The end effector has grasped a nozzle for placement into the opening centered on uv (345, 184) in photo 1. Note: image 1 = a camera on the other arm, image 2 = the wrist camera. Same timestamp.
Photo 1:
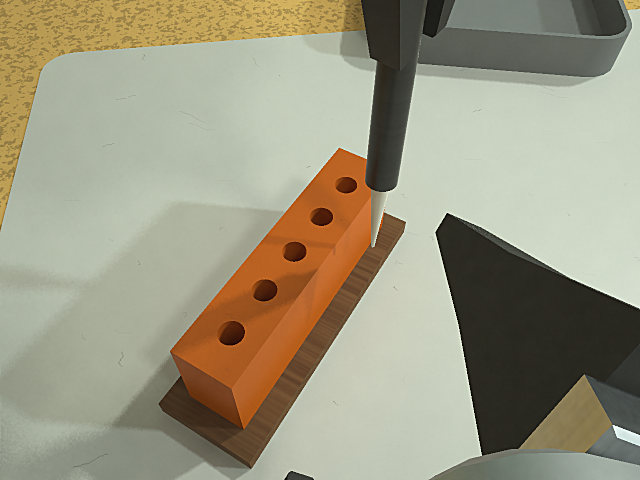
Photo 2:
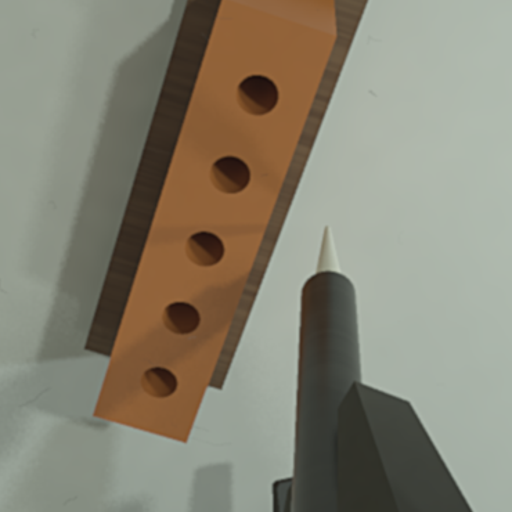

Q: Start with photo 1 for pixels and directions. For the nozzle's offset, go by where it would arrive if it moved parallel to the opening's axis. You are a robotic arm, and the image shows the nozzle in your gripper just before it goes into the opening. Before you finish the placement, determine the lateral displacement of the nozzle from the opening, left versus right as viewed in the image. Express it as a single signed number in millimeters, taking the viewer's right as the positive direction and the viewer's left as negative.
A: +10 mm

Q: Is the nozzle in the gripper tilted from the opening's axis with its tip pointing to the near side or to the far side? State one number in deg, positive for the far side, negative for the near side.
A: -3

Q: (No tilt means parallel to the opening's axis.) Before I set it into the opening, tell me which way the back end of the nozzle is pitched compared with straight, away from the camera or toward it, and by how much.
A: Away from the camera by 3°

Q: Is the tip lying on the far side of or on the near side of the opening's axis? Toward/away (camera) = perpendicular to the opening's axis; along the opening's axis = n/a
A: Near side

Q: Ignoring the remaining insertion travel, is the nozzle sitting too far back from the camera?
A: No.
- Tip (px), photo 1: [372, 245]
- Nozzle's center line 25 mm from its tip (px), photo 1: [380, 185]
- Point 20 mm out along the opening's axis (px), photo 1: [349, 139]
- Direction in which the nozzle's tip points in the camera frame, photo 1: [-0.01, 0.65, 0.76]
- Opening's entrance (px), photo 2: [257, 95]
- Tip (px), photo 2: [327, 228]
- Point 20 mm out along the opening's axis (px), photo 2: [250, 136]
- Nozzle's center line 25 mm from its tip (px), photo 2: [328, 290]
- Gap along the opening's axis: 2 mm
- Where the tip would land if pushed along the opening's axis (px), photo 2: [327, 223]
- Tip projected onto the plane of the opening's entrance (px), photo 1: [372, 250]

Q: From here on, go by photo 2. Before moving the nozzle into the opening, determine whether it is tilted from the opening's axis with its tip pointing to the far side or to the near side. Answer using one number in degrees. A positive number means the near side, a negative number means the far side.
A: -3

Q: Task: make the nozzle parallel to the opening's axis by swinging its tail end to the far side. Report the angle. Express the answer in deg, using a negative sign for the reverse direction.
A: +3
